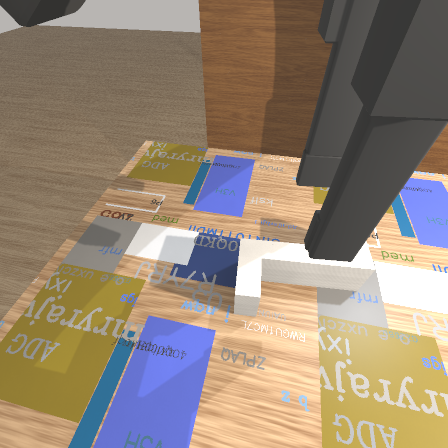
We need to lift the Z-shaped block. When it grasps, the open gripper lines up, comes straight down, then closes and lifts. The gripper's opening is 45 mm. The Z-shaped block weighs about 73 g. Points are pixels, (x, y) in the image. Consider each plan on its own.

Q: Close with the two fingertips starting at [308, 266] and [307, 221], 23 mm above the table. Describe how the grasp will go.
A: A finger hits the Z-shaped block on the way in.

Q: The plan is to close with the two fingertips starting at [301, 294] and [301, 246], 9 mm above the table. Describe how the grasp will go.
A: It's held firmly, and lifts cleanly.

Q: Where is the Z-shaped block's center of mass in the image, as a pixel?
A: [299, 265]

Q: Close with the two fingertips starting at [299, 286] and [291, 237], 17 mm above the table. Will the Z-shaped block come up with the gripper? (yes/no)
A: yes

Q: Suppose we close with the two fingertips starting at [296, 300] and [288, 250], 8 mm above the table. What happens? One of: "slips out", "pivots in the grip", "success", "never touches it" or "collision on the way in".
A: success

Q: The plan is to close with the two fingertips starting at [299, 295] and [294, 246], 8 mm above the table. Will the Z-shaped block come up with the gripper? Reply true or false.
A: true

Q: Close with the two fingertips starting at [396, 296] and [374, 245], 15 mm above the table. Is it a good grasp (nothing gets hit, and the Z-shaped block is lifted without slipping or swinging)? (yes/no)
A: no

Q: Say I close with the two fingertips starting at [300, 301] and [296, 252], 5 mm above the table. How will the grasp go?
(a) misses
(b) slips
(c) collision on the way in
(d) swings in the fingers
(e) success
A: e

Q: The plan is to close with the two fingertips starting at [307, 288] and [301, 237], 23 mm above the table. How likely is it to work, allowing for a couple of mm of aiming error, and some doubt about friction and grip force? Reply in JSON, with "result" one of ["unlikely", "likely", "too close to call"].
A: {"result": "likely"}
